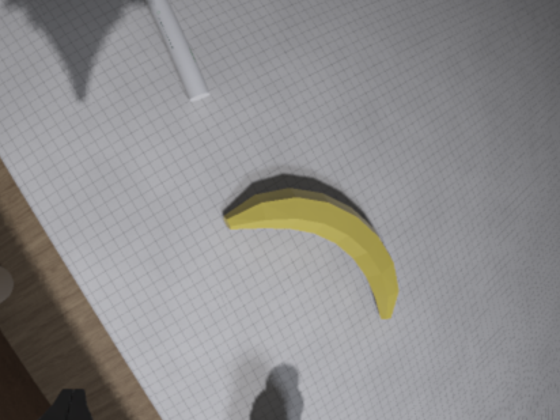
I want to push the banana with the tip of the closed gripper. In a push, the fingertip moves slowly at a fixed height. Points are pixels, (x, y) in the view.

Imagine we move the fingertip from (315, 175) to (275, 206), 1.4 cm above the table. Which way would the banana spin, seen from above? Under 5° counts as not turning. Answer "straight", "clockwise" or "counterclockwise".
counterclockwise
